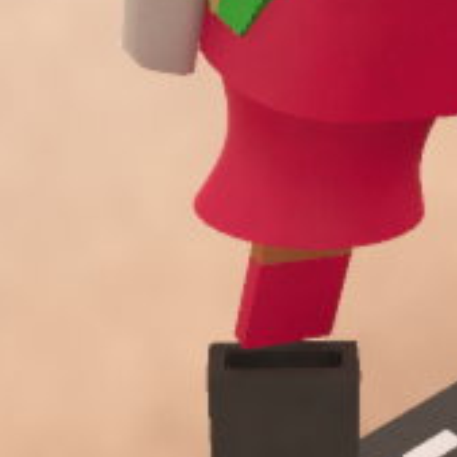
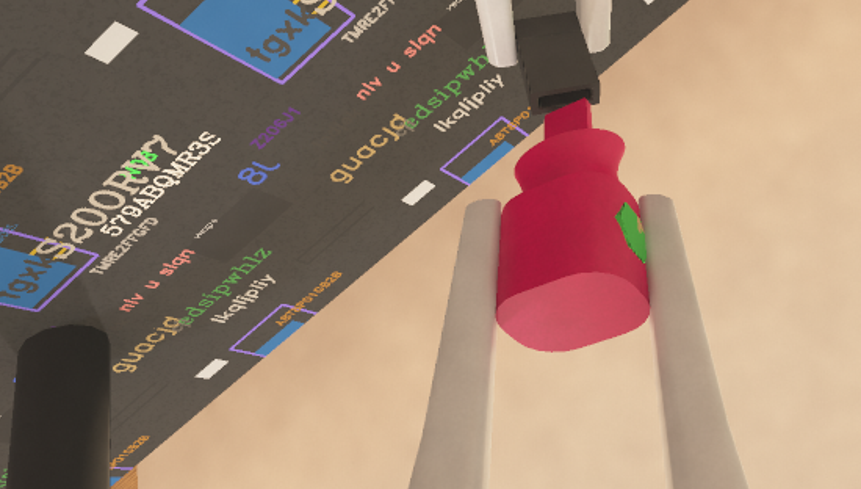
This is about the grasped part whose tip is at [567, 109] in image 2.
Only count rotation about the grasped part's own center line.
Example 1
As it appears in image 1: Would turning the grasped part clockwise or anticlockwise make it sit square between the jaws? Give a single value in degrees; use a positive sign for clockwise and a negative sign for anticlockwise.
29
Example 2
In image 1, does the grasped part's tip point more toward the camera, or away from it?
away
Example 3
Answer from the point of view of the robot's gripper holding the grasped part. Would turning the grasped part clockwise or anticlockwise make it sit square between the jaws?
clockwise
